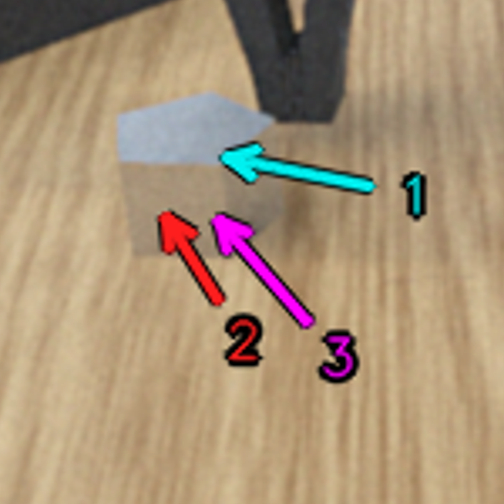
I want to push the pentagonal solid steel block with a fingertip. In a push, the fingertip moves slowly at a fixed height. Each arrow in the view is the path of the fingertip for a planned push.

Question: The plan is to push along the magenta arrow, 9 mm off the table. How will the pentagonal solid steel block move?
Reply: It slides along with almost no turn.
